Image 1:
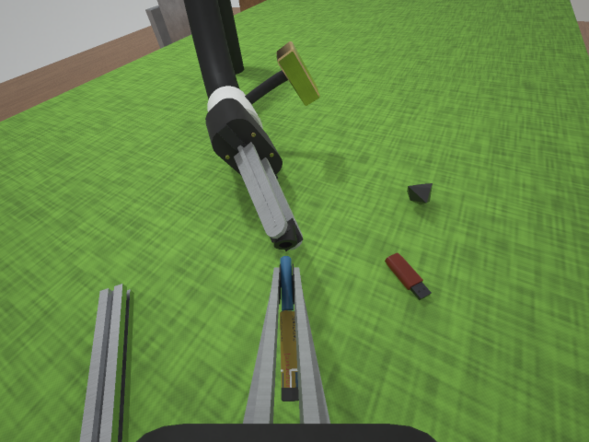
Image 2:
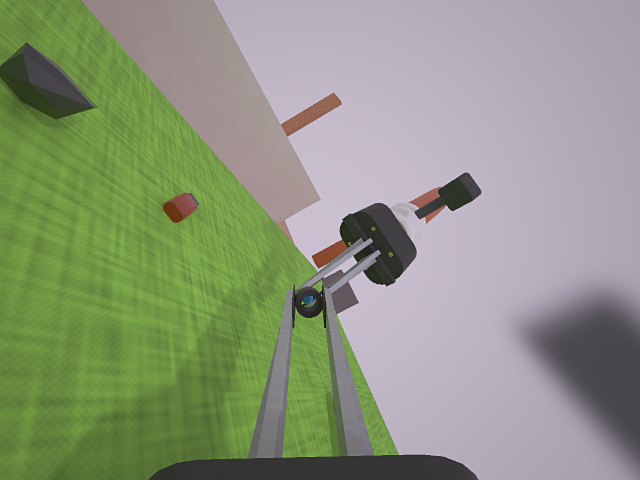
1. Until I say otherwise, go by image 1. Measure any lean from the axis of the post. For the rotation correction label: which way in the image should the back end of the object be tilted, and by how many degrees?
Right, 4°
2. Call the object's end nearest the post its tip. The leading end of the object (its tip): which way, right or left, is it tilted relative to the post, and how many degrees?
Right, 4°
